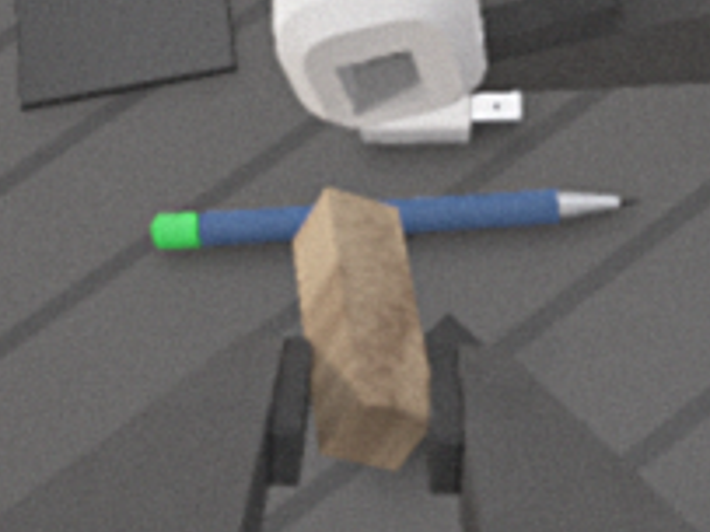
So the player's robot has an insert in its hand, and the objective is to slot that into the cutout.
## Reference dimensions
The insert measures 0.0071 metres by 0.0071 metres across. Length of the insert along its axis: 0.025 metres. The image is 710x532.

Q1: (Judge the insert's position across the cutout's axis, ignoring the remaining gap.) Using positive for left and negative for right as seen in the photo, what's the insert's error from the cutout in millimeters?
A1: +4.4 mm

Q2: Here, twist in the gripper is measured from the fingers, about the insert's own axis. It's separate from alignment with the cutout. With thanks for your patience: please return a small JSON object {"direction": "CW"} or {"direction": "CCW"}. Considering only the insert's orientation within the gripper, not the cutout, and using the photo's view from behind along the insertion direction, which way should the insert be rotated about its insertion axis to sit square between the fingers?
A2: {"direction": "CCW"}

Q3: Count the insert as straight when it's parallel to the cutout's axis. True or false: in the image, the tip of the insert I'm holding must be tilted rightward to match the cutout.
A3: True

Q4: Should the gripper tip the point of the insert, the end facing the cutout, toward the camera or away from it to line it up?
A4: Toward the camera

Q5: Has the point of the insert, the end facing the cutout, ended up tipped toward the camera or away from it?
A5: Away from it

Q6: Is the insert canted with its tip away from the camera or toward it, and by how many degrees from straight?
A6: Tip away from the camera, 10°

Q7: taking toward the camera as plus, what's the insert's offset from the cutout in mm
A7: -2.9 mm

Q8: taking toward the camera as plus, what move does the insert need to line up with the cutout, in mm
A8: +2.9 mm

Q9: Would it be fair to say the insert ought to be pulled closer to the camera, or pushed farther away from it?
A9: pulled
